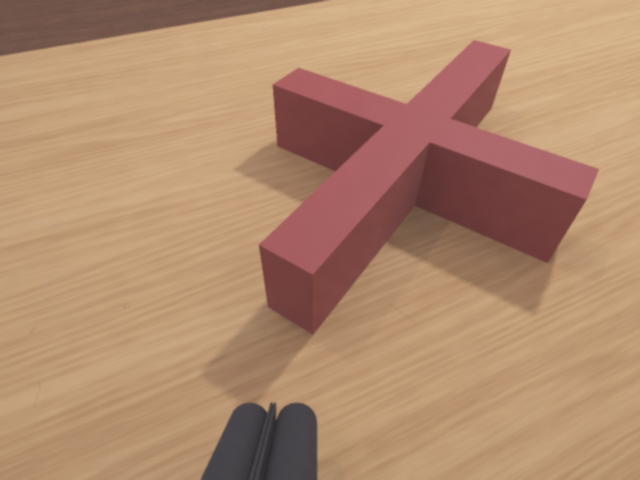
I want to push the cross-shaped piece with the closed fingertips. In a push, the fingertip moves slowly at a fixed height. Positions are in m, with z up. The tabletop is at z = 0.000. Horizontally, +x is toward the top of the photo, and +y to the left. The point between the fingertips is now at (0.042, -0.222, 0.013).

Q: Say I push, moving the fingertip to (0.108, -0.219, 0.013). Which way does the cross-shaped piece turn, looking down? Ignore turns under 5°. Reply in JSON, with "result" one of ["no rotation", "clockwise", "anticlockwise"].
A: {"result": "clockwise"}
